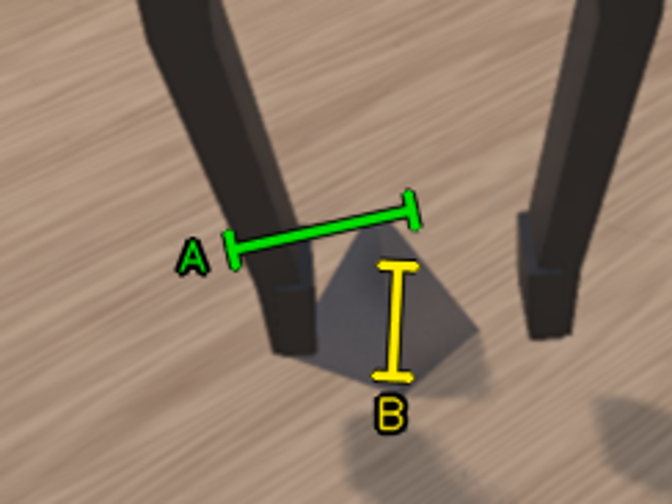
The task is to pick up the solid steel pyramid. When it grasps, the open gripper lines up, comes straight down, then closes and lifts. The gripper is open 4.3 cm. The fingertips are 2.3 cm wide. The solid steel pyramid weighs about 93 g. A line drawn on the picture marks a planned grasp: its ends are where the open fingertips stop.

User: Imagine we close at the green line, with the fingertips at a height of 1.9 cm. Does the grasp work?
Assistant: No
